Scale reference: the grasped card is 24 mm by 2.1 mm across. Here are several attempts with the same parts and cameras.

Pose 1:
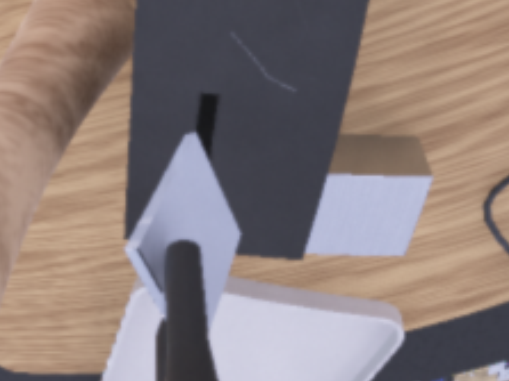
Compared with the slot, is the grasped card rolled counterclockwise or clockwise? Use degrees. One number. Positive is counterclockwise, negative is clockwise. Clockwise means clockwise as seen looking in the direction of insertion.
28
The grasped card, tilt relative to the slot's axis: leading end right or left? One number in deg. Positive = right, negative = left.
9

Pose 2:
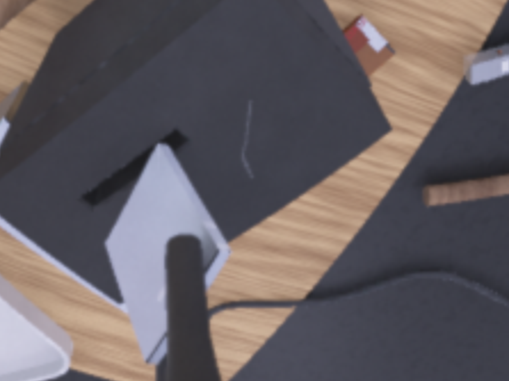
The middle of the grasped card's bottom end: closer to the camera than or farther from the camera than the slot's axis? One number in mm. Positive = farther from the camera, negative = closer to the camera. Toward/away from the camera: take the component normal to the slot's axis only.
3
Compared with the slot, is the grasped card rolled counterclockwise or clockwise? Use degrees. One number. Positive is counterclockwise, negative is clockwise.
20
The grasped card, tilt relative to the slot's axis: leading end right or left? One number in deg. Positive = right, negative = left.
-17

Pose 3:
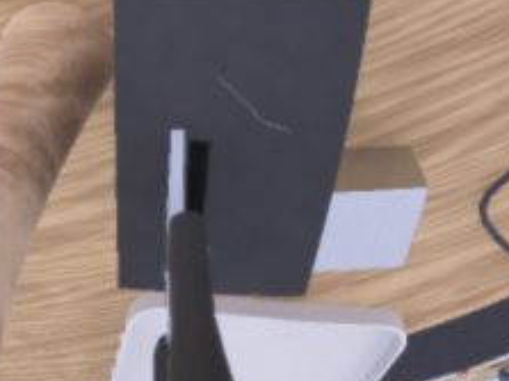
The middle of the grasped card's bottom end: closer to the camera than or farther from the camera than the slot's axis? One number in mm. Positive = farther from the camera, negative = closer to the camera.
-4
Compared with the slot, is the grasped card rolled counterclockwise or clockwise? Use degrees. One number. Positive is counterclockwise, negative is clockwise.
3
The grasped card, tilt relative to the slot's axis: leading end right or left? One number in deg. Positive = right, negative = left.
-2

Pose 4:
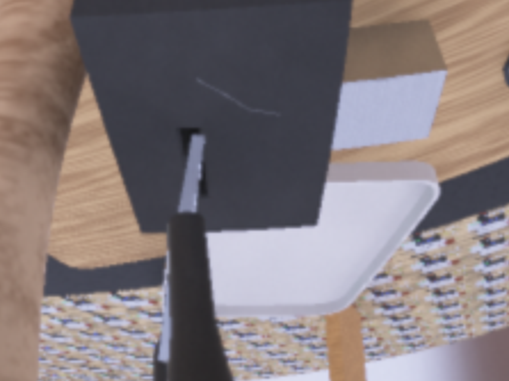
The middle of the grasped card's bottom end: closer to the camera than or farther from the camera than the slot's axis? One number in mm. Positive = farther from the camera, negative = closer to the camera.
-2
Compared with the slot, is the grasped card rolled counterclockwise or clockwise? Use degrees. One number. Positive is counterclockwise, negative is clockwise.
-9
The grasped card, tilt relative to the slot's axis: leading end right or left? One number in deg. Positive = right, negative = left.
5

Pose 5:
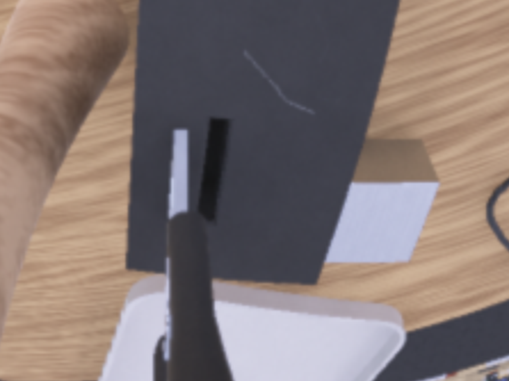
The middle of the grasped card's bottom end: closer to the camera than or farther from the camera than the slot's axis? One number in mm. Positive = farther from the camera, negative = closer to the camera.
1
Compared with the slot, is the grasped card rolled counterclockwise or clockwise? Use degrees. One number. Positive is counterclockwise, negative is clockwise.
1
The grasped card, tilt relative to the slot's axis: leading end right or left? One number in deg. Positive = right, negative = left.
-4

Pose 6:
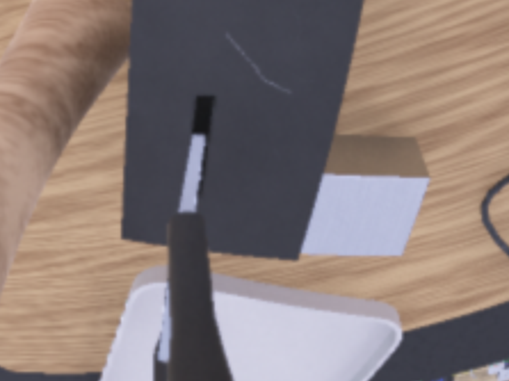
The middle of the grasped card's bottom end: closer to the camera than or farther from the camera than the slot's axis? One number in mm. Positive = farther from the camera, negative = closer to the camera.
0
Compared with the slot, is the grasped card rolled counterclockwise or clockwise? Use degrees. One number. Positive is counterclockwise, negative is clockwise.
0
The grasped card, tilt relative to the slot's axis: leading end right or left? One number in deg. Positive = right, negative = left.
0

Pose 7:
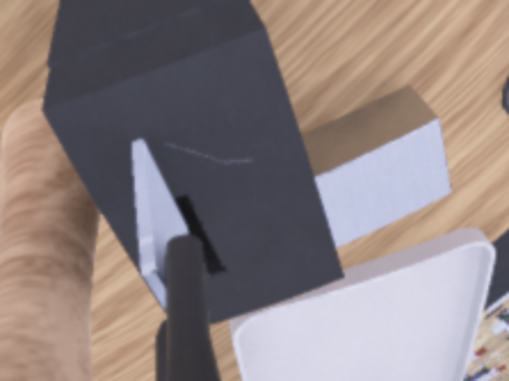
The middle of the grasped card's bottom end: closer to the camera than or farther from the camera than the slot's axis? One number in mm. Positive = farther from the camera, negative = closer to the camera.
-18
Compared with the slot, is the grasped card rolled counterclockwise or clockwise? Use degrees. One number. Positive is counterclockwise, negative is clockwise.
0
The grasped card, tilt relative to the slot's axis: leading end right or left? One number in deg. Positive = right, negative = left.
0

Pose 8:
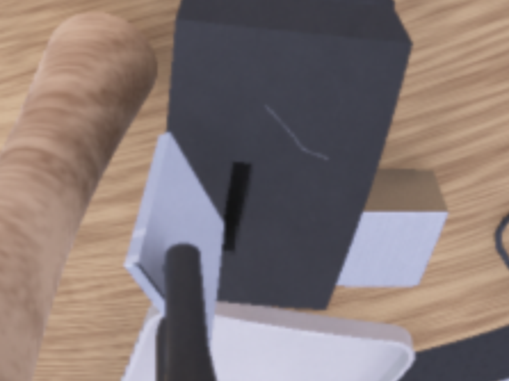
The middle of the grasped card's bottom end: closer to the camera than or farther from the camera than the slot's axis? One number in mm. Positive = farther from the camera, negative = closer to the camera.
-12
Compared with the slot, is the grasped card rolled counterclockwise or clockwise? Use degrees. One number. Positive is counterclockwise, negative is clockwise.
30
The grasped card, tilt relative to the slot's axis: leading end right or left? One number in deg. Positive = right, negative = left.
0
